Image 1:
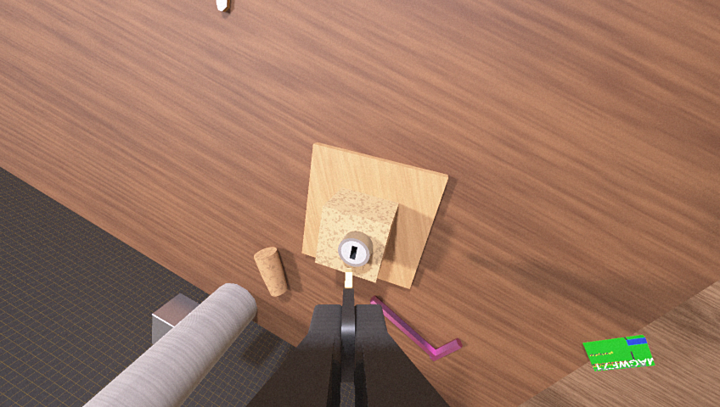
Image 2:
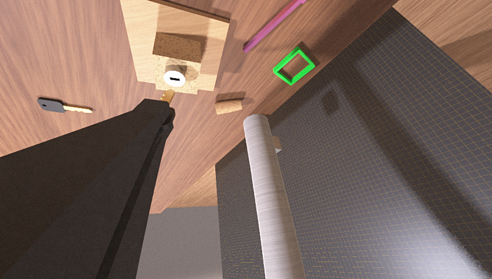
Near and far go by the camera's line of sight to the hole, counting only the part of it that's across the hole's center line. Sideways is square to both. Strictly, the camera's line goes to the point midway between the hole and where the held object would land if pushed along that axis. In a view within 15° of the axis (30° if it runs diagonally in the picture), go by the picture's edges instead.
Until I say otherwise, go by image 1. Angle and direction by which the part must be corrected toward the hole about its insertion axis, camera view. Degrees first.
10° clockwise
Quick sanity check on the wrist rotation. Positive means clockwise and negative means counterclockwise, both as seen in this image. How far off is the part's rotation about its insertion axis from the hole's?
-10°
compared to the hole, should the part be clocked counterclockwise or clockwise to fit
clockwise
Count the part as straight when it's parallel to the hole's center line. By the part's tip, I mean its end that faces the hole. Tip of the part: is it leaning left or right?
Left.
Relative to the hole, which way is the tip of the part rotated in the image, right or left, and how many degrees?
Left, 13 degrees
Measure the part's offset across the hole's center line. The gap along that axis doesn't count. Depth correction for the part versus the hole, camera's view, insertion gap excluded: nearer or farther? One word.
farther
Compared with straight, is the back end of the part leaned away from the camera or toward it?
Toward the camera
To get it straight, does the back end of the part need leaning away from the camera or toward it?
Away from the camera
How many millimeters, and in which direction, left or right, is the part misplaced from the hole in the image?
2 mm, right
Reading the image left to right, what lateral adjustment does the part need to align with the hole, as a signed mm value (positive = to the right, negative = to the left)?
-2 mm
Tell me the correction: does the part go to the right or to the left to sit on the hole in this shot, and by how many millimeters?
To the left, 2 millimeters
